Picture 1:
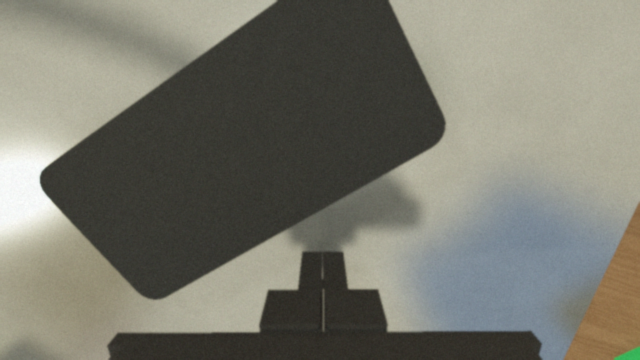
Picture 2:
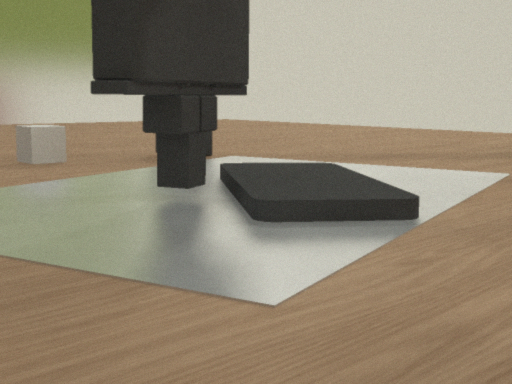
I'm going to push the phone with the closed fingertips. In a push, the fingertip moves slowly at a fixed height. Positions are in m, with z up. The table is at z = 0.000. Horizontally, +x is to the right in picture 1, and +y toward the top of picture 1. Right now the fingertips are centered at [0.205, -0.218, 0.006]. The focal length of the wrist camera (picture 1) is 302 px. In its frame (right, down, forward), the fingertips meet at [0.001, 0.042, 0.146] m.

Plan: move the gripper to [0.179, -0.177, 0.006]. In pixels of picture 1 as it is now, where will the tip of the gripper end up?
[263, 187]

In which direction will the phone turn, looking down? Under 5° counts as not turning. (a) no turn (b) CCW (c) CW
a

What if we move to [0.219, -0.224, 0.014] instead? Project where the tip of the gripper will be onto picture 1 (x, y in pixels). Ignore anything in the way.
[351, 289]
